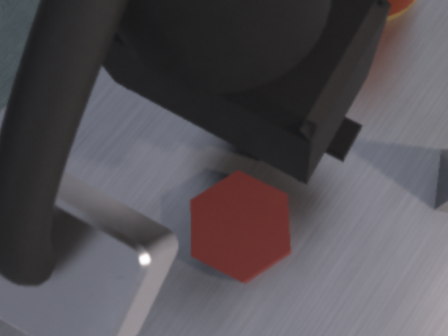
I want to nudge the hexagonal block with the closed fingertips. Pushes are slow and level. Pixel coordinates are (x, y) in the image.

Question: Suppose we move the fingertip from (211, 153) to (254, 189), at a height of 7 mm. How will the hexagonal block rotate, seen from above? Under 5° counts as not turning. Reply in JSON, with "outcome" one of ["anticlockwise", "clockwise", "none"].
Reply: {"outcome": "clockwise"}
